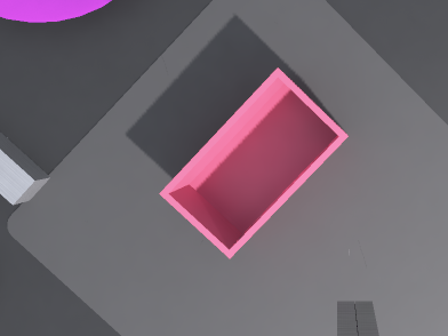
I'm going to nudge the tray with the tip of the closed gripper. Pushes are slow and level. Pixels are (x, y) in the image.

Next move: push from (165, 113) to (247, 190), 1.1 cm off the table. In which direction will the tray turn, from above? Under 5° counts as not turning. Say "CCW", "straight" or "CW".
CCW
